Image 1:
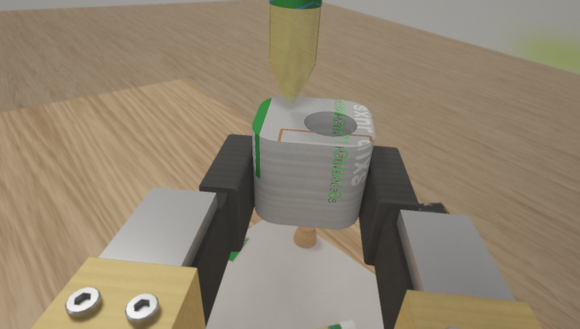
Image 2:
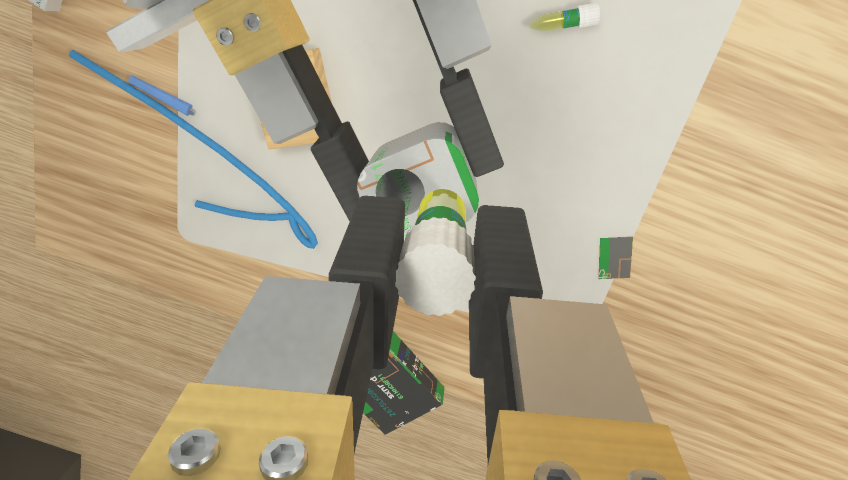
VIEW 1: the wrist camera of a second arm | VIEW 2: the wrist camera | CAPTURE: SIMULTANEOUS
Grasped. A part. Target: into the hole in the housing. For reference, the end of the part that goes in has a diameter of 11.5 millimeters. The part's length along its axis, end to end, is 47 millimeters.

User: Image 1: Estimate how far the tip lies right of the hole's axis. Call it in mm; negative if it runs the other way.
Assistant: -10.7
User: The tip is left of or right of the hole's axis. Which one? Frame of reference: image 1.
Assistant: left
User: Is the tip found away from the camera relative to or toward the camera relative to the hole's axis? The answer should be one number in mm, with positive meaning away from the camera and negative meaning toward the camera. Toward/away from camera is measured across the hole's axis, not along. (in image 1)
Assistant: 5.3
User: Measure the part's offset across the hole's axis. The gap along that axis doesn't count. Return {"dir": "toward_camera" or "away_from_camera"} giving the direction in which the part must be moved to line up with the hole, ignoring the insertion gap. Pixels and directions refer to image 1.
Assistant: {"dir": "toward_camera"}
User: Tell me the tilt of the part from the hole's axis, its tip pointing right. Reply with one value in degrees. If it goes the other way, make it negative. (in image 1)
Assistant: -1
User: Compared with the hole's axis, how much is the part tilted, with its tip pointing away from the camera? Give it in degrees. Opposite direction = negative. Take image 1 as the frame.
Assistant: 0
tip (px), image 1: [290, 101]
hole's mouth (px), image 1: [330, 123]
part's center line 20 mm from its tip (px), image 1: [294, 18]
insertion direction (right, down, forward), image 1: [-0.04, 0.81, 0.58]
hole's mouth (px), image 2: [400, 192]
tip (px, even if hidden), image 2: [443, 198]
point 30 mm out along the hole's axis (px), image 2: [385, 234]
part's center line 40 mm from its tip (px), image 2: [436, 263]
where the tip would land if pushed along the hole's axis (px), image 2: [444, 195]
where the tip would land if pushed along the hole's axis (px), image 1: [290, 110]
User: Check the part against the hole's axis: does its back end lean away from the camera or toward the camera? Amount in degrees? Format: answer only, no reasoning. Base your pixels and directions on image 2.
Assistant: 0°
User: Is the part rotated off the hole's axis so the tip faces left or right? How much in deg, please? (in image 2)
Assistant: right, 1°
